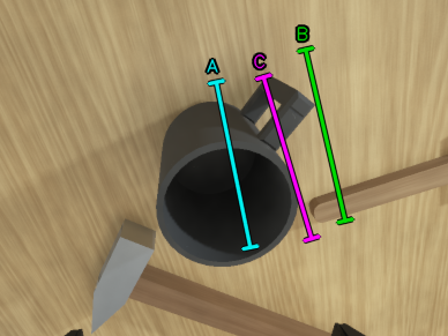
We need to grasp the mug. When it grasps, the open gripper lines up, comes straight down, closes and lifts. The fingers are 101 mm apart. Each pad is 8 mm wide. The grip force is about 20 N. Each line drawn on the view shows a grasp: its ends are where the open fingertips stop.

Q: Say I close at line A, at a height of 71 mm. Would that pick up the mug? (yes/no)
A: yes
